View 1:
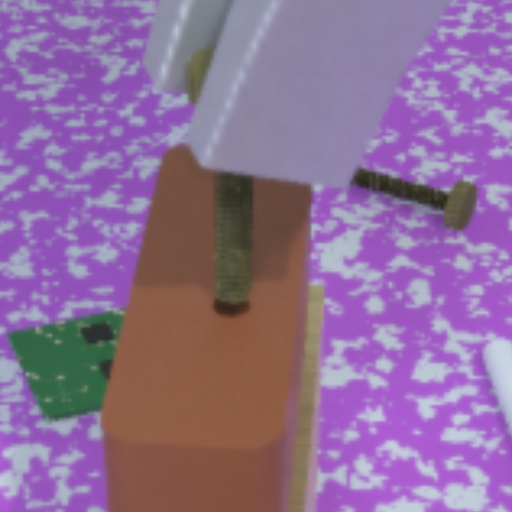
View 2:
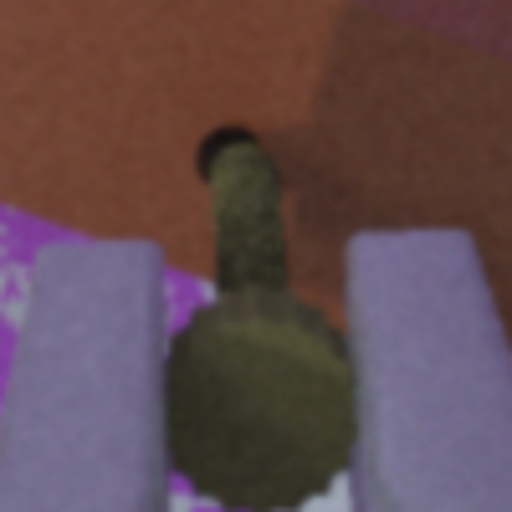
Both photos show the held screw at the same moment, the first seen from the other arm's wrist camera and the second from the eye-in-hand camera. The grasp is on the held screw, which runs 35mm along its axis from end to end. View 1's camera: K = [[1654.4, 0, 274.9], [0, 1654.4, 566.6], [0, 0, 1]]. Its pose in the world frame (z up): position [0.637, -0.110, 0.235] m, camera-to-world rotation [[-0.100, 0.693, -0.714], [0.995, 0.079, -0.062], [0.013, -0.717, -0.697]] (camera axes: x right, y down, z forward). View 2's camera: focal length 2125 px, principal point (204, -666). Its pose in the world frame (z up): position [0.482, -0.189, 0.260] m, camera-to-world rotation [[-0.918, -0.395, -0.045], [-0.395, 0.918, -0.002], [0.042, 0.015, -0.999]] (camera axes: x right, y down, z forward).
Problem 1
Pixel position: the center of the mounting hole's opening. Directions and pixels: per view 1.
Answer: (231, 305)
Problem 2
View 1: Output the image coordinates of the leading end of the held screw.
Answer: (233, 293)
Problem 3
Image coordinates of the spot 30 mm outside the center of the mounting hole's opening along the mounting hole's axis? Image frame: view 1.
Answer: (230, 109)
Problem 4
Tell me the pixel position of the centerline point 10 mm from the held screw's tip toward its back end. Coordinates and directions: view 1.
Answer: (233, 232)
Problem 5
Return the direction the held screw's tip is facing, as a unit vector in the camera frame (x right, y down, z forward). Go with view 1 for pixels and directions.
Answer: [-0.03, 0.69, 0.72]
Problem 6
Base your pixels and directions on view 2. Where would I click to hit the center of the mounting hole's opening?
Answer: (230, 160)
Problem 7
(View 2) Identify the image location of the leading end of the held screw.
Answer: (245, 174)
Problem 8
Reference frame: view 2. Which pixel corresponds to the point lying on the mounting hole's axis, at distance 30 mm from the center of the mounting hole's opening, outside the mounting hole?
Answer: (257, 357)
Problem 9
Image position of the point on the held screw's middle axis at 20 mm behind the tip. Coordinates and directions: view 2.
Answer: (253, 300)
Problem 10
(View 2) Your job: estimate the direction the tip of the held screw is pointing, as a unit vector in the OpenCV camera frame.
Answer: [-0.01, -0.02, 1.00]
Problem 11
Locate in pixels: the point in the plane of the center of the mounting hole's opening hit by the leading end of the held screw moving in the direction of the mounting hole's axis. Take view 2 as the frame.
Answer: (244, 167)
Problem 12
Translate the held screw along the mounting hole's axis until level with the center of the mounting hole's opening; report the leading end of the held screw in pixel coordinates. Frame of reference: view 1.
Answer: (233, 300)
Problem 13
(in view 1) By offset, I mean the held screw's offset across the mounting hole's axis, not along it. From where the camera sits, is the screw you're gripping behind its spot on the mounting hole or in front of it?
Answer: Behind
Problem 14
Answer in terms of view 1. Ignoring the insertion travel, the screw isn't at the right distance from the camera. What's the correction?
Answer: Bring it closer to the camera.
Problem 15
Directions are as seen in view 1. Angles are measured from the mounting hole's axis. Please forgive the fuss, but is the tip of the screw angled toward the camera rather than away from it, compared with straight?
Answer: No
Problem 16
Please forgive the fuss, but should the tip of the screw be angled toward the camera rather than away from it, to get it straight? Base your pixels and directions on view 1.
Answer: Yes
